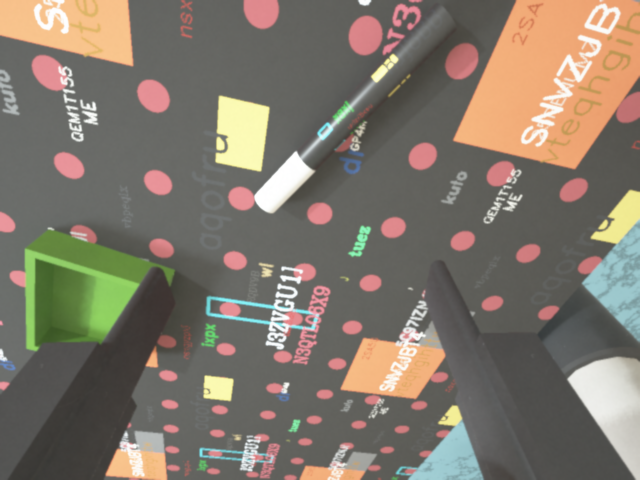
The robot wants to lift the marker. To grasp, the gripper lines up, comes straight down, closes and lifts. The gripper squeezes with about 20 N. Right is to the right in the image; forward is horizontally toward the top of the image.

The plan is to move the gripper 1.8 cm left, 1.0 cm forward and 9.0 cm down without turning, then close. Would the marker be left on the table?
No.
